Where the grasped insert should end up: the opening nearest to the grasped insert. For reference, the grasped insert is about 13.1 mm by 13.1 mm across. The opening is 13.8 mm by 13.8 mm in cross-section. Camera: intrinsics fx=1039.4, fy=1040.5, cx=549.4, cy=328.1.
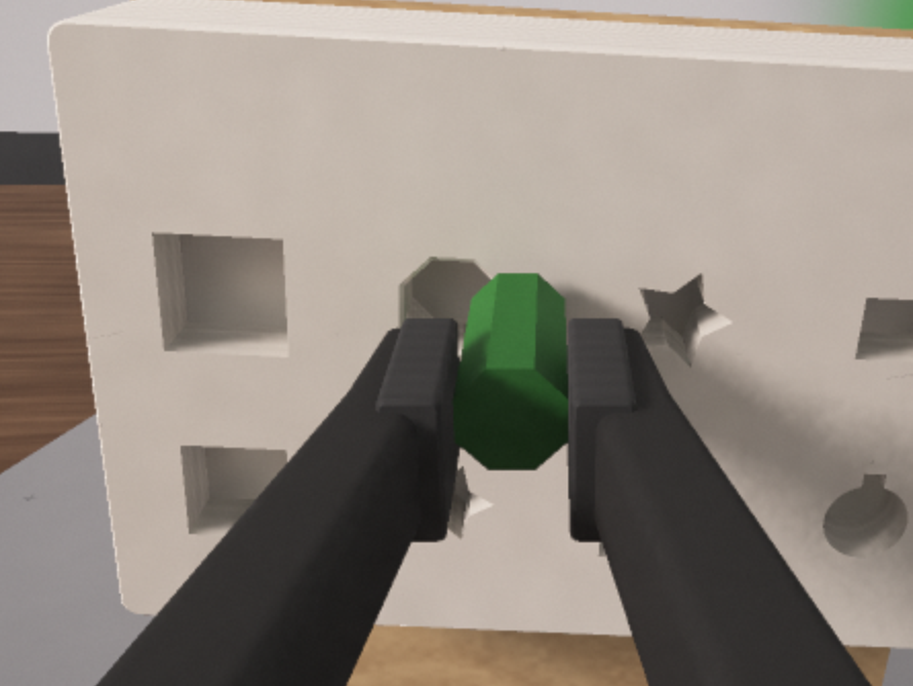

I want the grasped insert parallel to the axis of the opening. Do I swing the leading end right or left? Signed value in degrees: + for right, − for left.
0
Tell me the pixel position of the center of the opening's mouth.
[451, 308]
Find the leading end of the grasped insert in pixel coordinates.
[518, 316]
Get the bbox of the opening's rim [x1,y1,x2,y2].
[403, 261, 500, 352]
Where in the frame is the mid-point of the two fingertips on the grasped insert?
[513, 380]
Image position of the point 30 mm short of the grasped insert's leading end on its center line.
[511, 417]
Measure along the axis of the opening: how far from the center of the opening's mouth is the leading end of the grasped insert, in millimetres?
2.4 mm
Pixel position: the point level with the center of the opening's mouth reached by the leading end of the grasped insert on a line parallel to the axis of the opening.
[519, 309]
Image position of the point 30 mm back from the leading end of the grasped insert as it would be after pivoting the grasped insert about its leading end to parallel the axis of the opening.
[511, 417]
